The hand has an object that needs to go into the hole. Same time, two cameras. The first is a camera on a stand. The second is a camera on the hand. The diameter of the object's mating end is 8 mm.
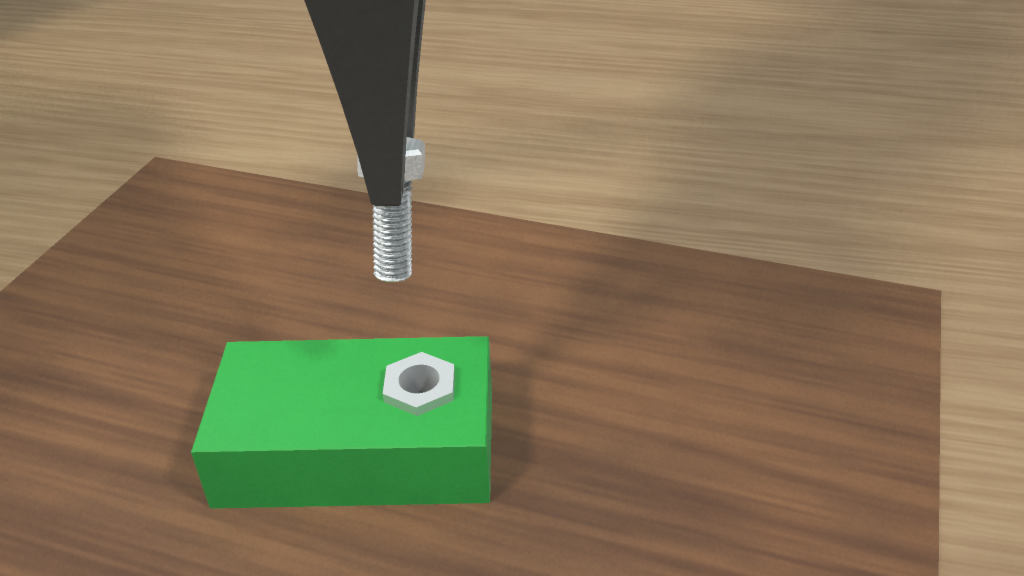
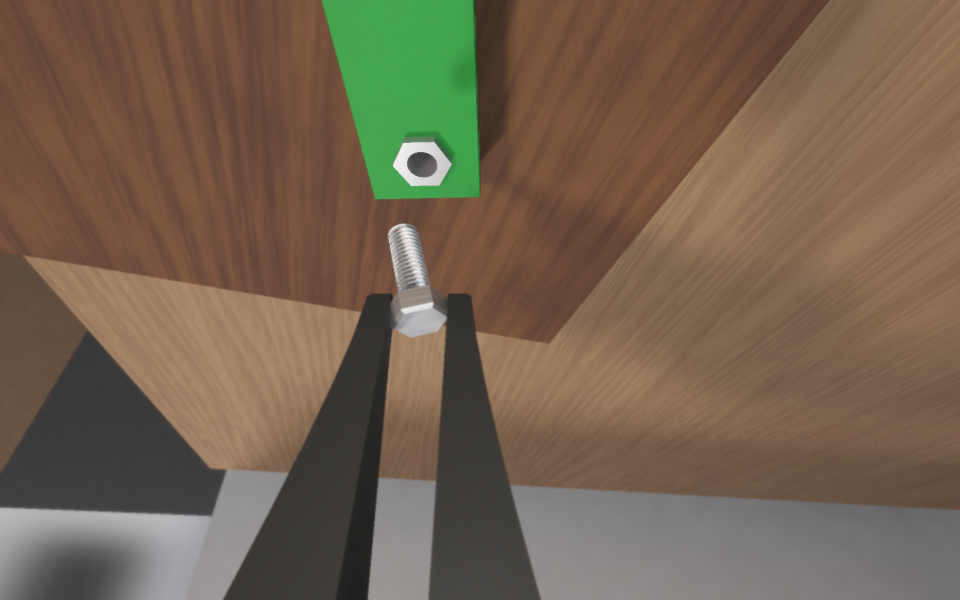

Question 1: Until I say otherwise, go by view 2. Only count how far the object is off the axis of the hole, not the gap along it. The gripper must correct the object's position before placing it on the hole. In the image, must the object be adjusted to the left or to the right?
To the right
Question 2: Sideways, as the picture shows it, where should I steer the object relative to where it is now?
Further right
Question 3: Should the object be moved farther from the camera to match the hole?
Yes
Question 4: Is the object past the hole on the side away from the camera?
No
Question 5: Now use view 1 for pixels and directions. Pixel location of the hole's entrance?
(418,378)
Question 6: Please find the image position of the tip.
(392,274)
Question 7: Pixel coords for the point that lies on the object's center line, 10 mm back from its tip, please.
(392,230)
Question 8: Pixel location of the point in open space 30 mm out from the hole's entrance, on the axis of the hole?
(406,275)
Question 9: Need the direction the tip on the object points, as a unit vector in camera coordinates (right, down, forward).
[-0.04, 0.90, 0.43]
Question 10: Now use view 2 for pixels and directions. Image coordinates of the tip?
(402,233)
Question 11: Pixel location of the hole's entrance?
(422,165)
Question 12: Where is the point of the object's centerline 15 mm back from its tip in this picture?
(412,278)
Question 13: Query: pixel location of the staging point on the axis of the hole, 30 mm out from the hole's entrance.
(414,234)
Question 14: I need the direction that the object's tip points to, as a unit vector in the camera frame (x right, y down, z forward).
[-0.24, -0.81, 0.53]
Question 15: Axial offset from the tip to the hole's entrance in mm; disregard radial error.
32.2 mm
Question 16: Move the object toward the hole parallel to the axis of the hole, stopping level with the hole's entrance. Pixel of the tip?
(413,158)
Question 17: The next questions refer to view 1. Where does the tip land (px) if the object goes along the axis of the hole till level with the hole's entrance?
(407,386)
